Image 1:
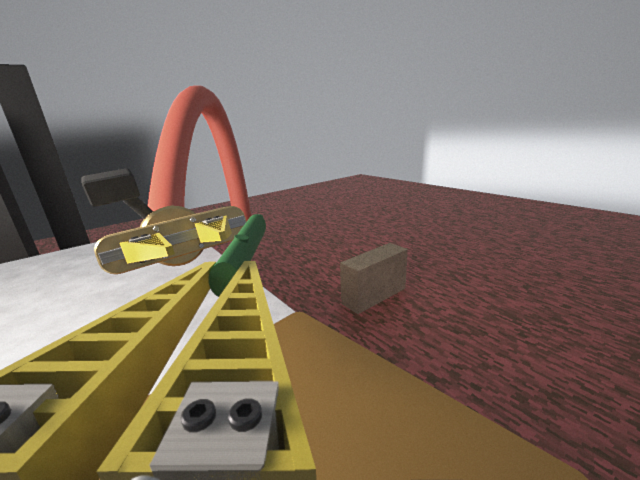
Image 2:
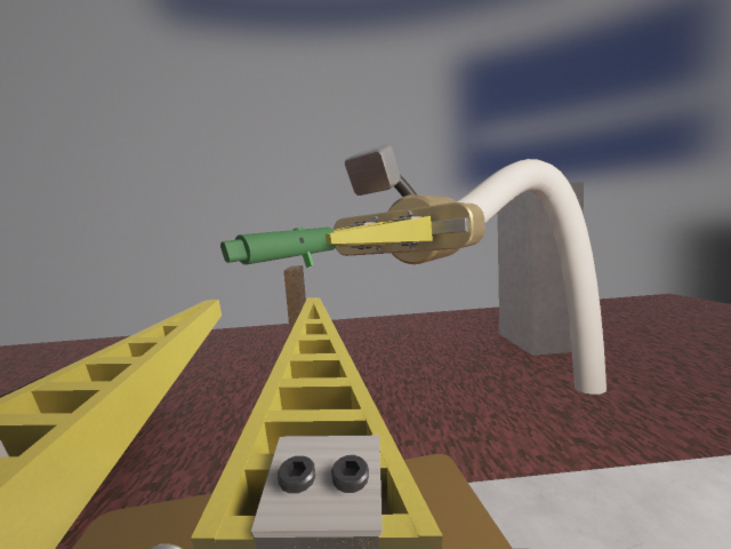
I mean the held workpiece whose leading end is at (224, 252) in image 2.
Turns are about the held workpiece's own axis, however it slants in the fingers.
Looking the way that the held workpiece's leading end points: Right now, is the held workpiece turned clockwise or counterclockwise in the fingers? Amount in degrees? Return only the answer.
clockwise, 13°
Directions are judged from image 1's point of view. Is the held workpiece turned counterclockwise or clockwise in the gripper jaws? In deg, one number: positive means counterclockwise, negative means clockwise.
-13
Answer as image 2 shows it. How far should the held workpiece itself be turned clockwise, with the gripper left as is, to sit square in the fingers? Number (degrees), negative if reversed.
13
